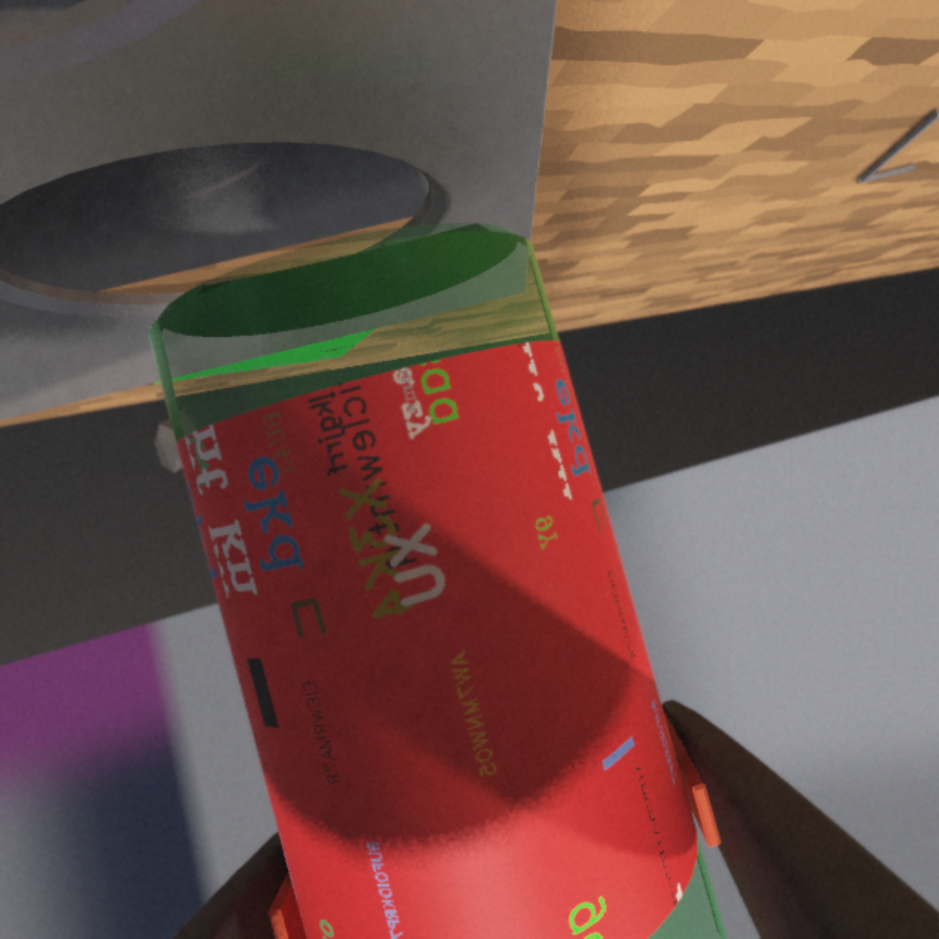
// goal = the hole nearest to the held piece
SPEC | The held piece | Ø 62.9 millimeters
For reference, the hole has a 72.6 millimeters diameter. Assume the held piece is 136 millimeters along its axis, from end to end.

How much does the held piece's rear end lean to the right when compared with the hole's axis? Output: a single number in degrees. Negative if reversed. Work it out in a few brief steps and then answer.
Leading end at (348, 286)
50 mm back along its center line: (427, 577)
If it were straight, that would be at (418, 582)
The difference has a component of 11.0 px to the right
At about 6.22 px/mm, that's 11.0 / 6.22 = 1.8 mm
Its rear end leans asin(1.8 / 50) = 2° that way, so its leading end points to the left
=> 2

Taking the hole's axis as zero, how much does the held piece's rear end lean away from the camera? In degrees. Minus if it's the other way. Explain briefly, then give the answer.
If it were straight, the held piece would be seen about 74° from end-on
It's seen about 78° from end-on
Its rear end leans 78 - 74 = 4° further from the camera, so its leading end points nearer to the camera
=> 4

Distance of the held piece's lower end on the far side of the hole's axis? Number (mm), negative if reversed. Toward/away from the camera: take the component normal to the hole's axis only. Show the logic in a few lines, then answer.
Leading end at (348, 286), hole at (228, 248)
Gap along the axis ≈ 12.6 mm
Pushed straight in, it lands at (331, 215)
Its miss has a component of 15.8 px nearer to the camera
Scale that way ≈ 2.09 px/mm
Offset = 15.8 / 2.09 = 7.6 mm
=> -7.6

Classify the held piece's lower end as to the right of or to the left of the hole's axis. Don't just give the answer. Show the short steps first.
Leading end at (348, 286), hole at (228, 248)
Gap along the axis ≈ 12.6 mm
Pushed straight in, it lands at (331, 215)
Its miss has a component of 107.9 px to the right
Scale that way ≈ 6.08 px/mm
Offset = 107.9 / 6.08 = 17.7 mm
=> Right

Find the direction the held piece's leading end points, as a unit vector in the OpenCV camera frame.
[-0.27, -0.96, 0.03]
